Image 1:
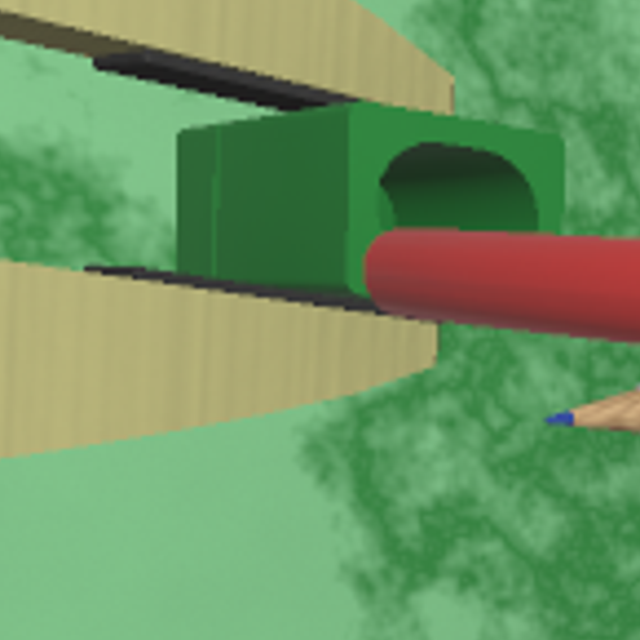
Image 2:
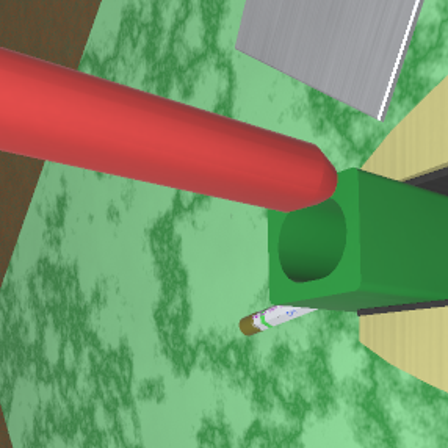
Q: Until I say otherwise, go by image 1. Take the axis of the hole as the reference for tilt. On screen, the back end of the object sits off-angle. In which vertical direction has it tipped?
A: Down

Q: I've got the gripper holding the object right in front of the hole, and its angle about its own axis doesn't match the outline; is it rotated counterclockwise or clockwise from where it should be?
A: It's rotated 6° counterclockwise from where it should be.

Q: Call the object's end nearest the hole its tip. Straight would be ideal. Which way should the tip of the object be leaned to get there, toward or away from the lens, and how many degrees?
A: Away from the lens, 4°

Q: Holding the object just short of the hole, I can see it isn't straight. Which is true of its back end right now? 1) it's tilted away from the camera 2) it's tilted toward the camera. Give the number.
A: 1

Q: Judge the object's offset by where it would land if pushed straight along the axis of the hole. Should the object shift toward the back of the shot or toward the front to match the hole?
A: Toward the back

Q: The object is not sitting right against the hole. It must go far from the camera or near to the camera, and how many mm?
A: Far from the camera, by 7.1 mm.

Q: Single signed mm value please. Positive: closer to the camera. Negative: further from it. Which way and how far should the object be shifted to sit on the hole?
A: -7.1

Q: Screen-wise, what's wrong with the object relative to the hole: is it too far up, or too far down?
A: It's too far down on the screen.

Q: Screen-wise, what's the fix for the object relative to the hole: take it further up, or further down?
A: Take it further up on the screen.

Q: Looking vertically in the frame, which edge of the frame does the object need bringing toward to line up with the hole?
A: The top edge
